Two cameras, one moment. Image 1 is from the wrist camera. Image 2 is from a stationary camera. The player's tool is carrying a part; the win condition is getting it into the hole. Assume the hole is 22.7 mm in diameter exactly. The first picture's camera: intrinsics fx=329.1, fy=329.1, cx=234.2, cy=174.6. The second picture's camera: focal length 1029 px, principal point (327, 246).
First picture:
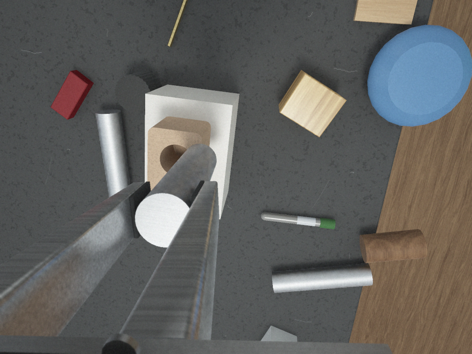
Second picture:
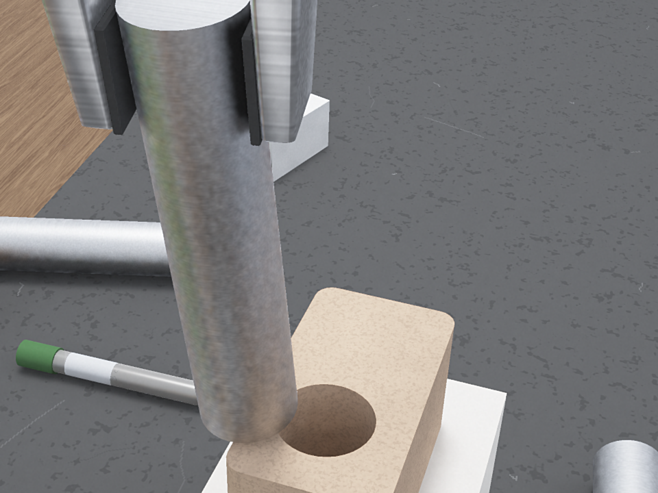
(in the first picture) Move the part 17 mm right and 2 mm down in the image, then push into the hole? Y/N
No. That move goes the wrong way. Tilt the part's rear end 4° left and 6° down in the image, pivoting on its leading end. Move the part 17 mm left and 2 mm down in the image. Then guide it straight in.
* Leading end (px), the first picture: (200, 159)
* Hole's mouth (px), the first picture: (176, 160)
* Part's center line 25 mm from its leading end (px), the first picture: (194, 169)
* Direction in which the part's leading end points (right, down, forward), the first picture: [0.04, -0.27, 0.96]
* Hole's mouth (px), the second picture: (325, 419)
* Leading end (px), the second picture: (248, 404)
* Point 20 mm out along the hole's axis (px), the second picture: (328, 351)
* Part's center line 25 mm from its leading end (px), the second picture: (236, 324)
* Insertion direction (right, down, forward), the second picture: [-0.03, 0.81, 0.58]
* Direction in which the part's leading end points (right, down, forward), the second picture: [0.06, 0.76, 0.65]
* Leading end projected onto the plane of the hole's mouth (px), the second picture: (248, 412)
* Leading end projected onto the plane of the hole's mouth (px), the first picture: (200, 158)
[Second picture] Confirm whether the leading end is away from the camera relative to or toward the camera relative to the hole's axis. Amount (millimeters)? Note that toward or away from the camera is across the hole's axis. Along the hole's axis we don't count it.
2 mm away
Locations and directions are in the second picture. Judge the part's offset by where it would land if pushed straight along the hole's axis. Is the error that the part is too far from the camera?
Yes
